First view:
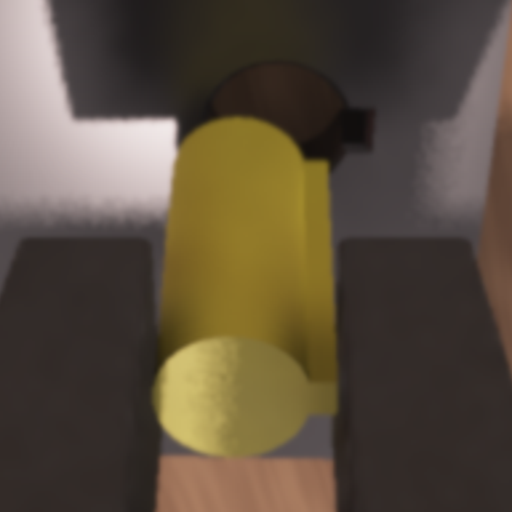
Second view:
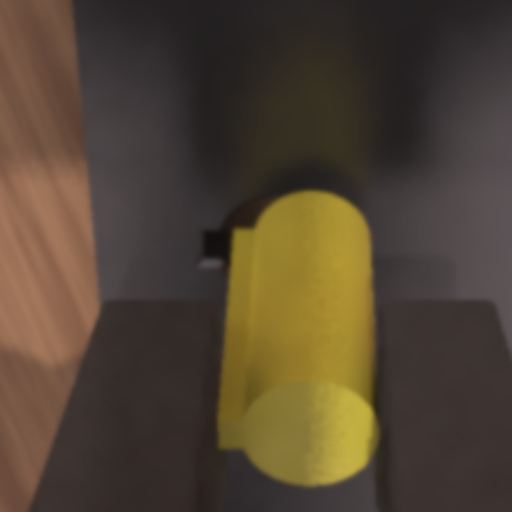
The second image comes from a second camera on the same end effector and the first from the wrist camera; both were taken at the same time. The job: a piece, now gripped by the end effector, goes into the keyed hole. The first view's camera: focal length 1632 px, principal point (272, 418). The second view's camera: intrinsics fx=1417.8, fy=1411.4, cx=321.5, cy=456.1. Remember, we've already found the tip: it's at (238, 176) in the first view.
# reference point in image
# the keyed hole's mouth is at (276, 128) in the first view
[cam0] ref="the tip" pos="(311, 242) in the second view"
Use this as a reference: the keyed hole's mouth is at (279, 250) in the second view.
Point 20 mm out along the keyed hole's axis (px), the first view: (277, 286)
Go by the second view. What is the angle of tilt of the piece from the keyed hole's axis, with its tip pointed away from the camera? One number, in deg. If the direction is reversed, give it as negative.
0
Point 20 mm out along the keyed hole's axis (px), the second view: (273, 389)
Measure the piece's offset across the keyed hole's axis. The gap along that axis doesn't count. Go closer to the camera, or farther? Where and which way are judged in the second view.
Farther.
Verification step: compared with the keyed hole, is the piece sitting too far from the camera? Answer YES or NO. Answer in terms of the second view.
NO
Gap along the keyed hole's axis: 2.6 mm
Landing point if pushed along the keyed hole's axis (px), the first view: (239, 157)
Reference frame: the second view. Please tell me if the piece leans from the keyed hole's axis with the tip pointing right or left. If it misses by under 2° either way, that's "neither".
neither
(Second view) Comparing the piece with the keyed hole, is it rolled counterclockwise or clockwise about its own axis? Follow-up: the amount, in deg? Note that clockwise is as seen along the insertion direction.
Counterclockwise, 2°
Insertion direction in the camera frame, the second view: [0.00, -0.66, 0.75]
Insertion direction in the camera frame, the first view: [0.00, -0.66, 0.75]
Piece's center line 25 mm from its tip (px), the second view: (309, 426)
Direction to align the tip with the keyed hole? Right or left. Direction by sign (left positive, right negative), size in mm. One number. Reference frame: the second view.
+2.8
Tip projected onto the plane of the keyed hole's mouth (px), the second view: (311, 226)
